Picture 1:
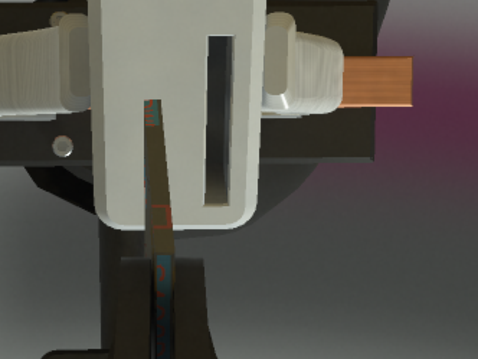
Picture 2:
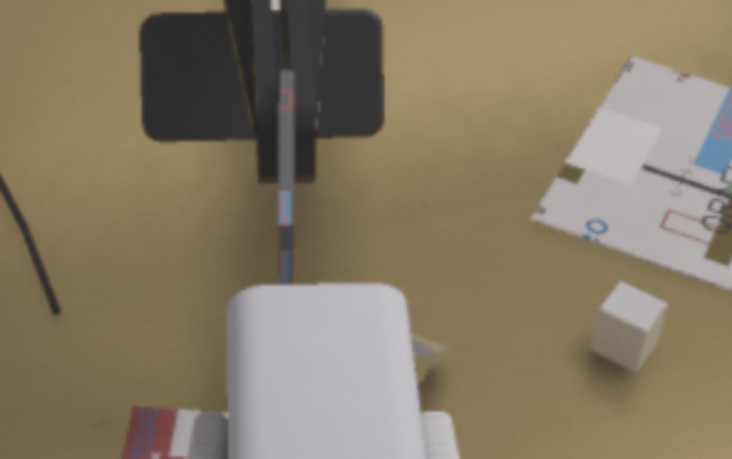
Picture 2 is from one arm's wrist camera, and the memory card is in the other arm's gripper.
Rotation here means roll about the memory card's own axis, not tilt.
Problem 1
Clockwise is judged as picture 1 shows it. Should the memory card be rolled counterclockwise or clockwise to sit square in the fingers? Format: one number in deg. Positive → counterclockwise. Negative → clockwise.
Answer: 0
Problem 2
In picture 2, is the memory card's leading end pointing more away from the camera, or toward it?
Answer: Toward
